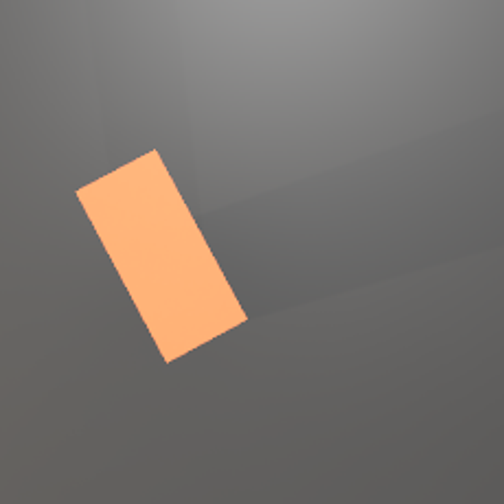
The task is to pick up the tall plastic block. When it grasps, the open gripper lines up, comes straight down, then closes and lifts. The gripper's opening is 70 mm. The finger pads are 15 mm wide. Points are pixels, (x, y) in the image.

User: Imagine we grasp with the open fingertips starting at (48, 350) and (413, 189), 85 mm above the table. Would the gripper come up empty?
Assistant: No.
